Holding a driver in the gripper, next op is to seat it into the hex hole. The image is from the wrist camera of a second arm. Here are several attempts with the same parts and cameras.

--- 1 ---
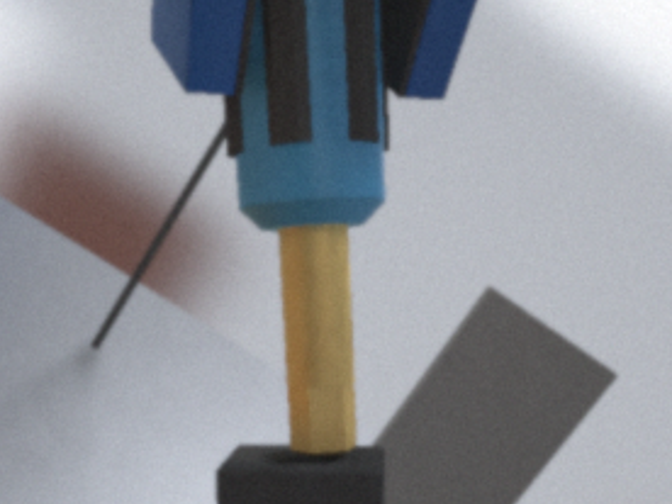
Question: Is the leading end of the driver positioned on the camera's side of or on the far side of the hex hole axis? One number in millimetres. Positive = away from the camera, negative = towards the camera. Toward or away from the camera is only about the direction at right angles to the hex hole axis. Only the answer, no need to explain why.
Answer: +2.7
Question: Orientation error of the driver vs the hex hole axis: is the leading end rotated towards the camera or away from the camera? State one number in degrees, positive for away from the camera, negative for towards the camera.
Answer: 0
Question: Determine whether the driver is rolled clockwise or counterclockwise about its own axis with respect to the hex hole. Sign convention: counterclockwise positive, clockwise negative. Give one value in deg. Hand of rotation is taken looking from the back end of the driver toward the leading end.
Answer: +13
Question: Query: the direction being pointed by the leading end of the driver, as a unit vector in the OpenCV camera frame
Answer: [0.06, 0.98, 0.18]
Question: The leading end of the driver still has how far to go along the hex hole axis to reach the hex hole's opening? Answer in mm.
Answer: 0.4 mm

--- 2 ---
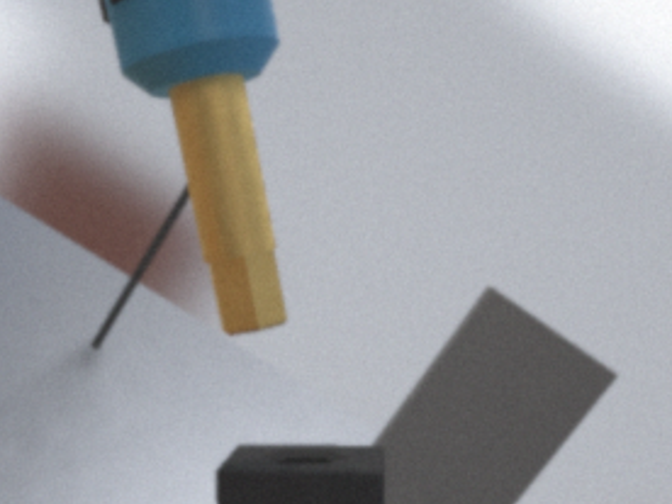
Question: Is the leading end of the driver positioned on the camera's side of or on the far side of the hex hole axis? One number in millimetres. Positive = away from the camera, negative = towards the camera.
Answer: -3.5
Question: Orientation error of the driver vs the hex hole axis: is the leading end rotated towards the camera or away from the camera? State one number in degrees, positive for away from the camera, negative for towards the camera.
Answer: +3
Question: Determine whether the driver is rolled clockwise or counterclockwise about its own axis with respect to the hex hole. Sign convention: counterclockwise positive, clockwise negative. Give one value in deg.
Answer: -15
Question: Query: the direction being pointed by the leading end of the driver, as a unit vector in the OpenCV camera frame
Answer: [0.19, 0.95, 0.24]
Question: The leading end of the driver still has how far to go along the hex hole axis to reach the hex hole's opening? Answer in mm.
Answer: 18.5 mm

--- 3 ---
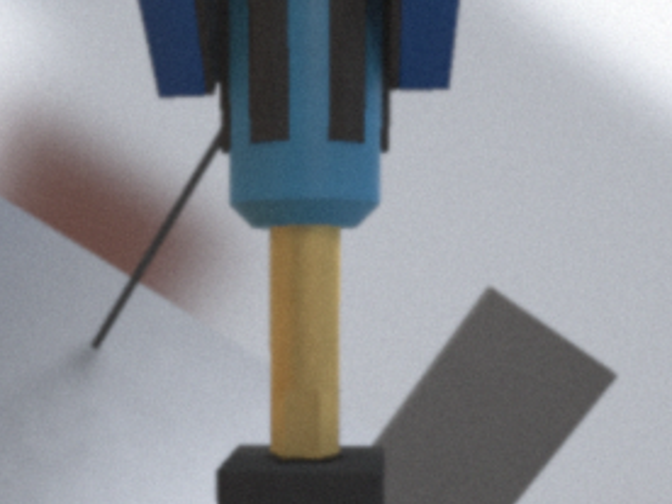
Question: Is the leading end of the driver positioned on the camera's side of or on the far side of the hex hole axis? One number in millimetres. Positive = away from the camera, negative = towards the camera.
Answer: 0.0
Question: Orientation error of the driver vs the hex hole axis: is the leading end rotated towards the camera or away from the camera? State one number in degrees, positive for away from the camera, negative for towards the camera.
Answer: 0
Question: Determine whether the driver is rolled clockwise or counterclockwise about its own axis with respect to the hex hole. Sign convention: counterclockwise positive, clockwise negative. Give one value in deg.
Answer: 0
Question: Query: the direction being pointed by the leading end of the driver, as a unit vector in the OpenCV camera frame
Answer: [0.01, 0.98, 0.19]
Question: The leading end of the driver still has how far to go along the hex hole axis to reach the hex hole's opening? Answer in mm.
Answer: 0.2 mm
